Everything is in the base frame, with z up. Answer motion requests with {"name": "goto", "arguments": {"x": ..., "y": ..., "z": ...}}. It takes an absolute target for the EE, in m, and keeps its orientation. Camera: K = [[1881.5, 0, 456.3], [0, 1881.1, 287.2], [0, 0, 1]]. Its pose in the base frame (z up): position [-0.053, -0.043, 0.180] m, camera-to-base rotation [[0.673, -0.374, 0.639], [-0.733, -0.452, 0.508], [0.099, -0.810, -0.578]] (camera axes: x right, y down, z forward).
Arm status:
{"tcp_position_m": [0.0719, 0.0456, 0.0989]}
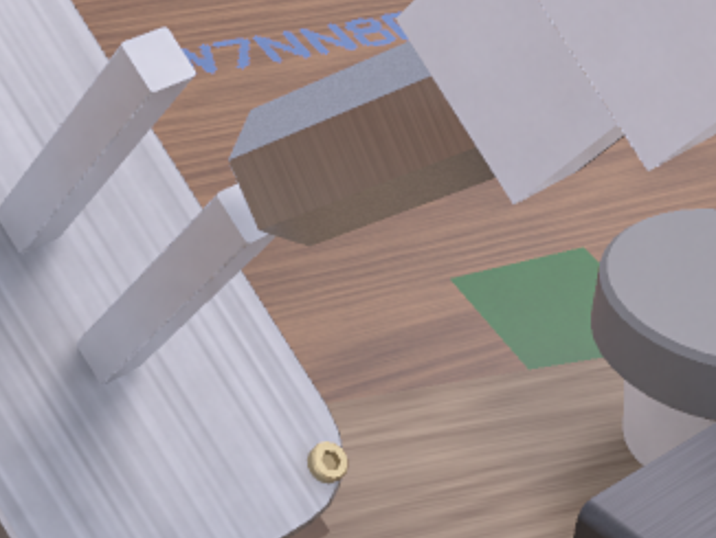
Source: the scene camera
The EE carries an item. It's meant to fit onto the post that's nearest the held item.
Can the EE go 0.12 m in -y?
{"name": "goto", "arguments": {"x": 0.0719, "y": -0.0744, "z": 0.0989}}

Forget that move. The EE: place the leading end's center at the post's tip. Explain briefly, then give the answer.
Now at [0.0719, 0.0456, 0.0989]
Move by [0.0025, 0.0059, -0.0076]
x: 0.0719 + 0.0025 = 0.0744
y: 0.0456 + 0.0059 = 0.0515
z: 0.0989 - 0.0076 = 0.0913
Final answer: {"name": "goto", "arguments": {"x": 0.0744, "y": 0.0515, "z": 0.0913}}
